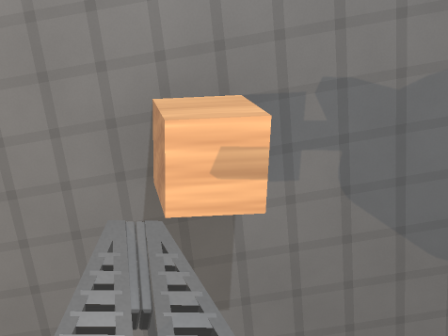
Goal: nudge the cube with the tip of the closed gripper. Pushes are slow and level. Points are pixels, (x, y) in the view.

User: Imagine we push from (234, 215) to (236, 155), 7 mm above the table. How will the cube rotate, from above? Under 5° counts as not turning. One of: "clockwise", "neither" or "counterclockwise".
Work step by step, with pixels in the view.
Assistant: In the view, it goes mostly up.
The center of mass is at (205, 152). Projected to the push's height, it's at (198, 143).
The push's line passes right of the center of mass.
Pushing up, right of the center of mass, turns it counterclockwise.
Answer: counterclockwise
